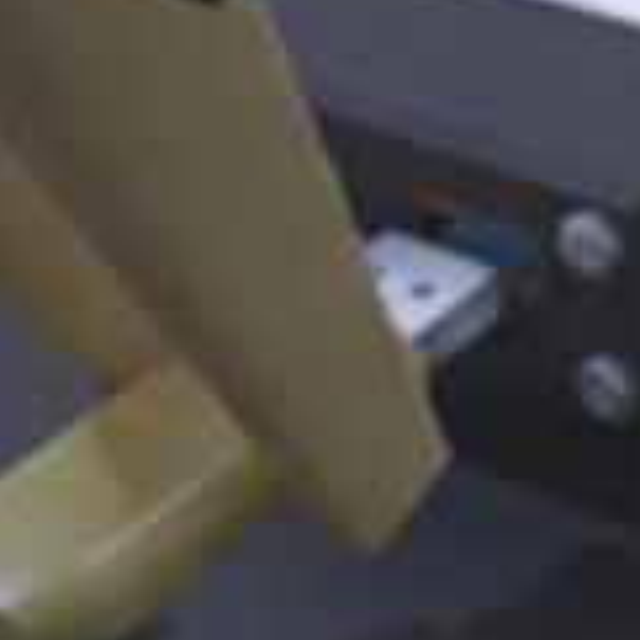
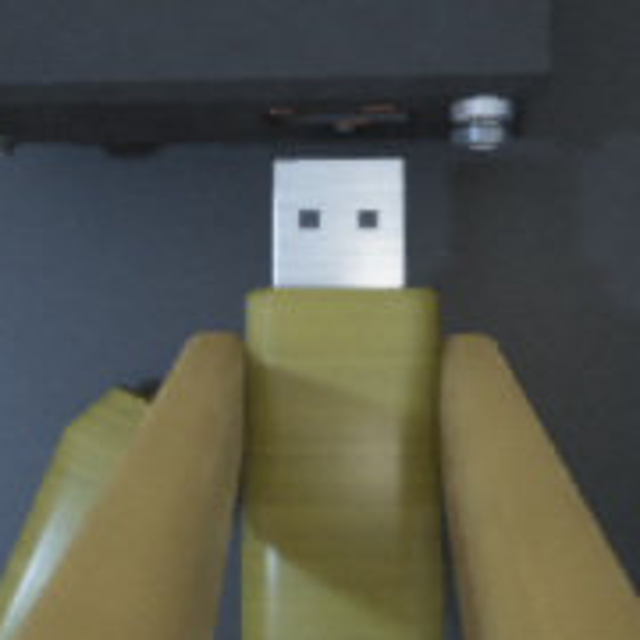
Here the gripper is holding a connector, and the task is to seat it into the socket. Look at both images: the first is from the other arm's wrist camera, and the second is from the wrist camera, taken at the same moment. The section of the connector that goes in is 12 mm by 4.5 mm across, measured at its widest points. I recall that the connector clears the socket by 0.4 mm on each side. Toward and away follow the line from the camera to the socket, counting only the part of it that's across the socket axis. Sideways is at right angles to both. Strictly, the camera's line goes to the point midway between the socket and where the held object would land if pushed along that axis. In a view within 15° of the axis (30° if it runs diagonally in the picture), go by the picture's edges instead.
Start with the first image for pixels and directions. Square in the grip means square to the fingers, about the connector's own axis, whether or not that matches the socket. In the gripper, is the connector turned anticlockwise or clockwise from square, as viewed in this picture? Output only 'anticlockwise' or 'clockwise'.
anticlockwise
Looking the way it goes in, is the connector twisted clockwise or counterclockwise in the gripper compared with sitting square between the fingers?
It's twisted counterclockwise in the gripper.
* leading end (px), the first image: (445, 272)
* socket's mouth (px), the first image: (477, 248)
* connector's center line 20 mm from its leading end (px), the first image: (282, 392)
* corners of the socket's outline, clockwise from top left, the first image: (417, 202), (532, 242), (538, 295), (424, 254)
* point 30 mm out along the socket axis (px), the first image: (230, 431)
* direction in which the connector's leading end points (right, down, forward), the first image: [0.58, -0.46, 0.68]
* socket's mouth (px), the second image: (339, 116)
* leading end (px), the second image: (340, 161)
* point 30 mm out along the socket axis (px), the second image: (340, 443)
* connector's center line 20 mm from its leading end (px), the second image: (341, 378)
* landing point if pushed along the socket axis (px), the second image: (340, 116)
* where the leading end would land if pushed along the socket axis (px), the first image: (477, 248)
